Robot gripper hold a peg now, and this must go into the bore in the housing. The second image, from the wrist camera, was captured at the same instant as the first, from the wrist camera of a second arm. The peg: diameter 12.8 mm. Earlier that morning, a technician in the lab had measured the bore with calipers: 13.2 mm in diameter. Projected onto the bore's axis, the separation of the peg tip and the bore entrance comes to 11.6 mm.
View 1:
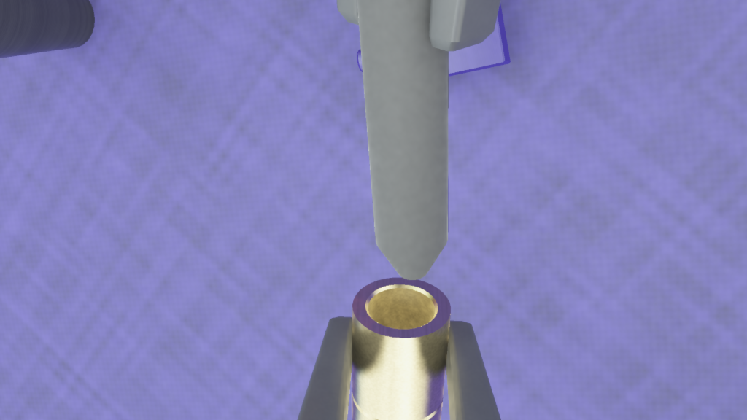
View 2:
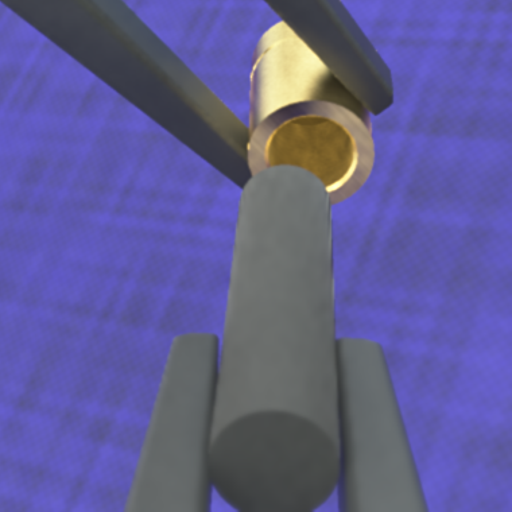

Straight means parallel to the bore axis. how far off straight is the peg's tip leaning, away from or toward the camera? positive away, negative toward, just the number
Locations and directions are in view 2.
+8°
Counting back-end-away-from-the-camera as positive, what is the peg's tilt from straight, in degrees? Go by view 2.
-8 degrees
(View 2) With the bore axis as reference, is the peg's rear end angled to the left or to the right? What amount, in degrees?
1 degree left
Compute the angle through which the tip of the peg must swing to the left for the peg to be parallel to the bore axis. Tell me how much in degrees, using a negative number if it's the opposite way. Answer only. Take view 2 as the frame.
1
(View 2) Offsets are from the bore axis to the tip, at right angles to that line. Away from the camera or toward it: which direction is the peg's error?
Toward the camera.
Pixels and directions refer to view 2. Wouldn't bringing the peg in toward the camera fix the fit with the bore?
No
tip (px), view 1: (412, 269)
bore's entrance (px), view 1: (401, 305)
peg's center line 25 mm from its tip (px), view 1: (408, 153)
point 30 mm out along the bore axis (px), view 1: (408, 169)
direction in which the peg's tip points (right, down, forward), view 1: [0.06, 0.80, 0.60]
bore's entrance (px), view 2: (310, 155)
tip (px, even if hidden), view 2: (286, 184)
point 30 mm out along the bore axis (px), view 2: (316, 271)
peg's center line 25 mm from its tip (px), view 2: (282, 265)
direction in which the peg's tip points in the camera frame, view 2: [0.07, -0.37, 0.93]
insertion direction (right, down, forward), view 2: [0.04, -0.49, 0.87]
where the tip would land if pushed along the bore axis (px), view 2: (285, 144)
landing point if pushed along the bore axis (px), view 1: (410, 319)
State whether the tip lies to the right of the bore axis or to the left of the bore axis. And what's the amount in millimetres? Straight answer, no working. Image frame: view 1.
1.8 mm right
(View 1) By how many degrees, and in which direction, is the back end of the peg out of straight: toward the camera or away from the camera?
7°, toward the camera
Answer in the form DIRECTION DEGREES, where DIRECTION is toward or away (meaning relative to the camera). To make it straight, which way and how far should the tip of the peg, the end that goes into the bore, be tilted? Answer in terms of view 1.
toward 7
